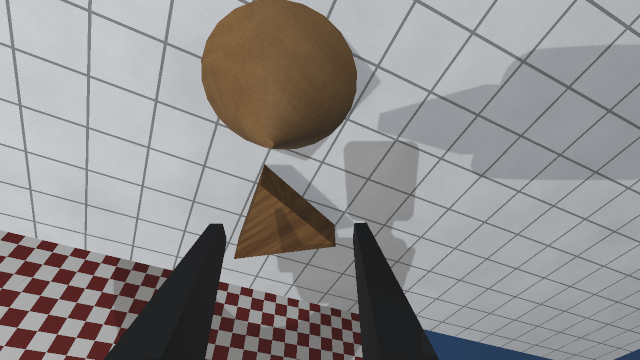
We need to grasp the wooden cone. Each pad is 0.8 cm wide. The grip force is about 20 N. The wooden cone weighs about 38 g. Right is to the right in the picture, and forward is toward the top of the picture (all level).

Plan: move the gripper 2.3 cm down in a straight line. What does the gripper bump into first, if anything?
Nothing
